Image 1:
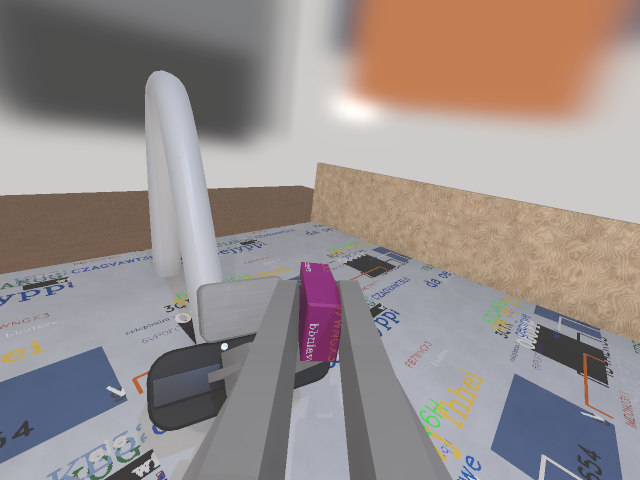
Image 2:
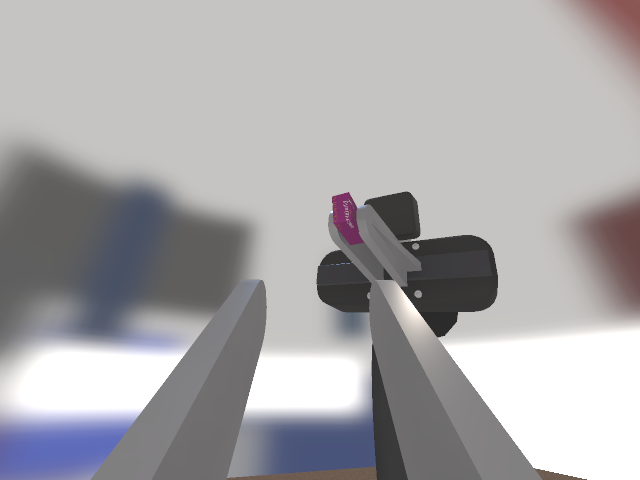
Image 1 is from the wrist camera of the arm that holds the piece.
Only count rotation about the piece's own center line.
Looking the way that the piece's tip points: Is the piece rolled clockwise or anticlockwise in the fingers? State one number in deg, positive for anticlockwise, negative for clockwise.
-7.0

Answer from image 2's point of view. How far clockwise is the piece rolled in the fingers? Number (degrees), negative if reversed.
-7.0

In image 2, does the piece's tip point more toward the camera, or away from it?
Toward

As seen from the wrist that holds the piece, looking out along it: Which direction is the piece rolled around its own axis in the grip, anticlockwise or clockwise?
Clockwise

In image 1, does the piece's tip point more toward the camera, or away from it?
Away

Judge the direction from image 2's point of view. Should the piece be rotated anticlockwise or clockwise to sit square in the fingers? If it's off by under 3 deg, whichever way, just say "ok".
Clockwise
